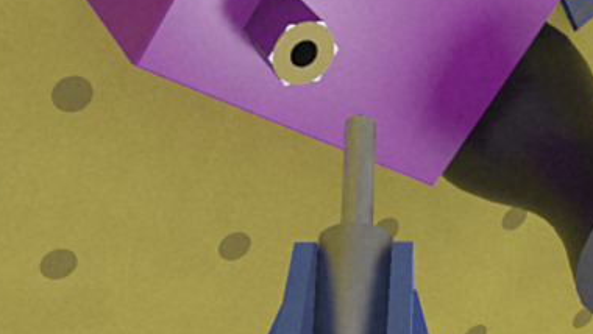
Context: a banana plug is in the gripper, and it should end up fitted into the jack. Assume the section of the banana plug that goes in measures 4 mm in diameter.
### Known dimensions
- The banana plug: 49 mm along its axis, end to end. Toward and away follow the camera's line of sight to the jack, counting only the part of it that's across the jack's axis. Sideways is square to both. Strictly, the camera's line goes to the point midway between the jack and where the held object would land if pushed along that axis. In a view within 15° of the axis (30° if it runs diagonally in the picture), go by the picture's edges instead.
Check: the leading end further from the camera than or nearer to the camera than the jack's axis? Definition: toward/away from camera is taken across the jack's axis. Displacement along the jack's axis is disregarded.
Further
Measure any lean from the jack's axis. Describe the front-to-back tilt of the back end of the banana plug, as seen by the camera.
Leaning away from the camera
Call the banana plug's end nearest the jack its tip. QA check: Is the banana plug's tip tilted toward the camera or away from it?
The tip is tilted 2° toward the camera.
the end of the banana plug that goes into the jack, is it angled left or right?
right
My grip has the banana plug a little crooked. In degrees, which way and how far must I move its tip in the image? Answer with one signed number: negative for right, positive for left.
35°
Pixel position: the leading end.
(360, 120)
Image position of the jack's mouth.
(303, 53)
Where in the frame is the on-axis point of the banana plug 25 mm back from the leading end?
(354, 293)
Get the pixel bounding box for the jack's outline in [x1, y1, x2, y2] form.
[289, 39, 317, 67]
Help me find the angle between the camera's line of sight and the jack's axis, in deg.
37°
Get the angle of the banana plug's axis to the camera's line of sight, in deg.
54°
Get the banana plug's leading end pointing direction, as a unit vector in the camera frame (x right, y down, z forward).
[0.00, -0.88, 0.47]
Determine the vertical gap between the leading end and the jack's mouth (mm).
17 mm
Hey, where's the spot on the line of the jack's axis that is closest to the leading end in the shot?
(359, 113)
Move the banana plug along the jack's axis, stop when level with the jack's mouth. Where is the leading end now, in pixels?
(305, 60)
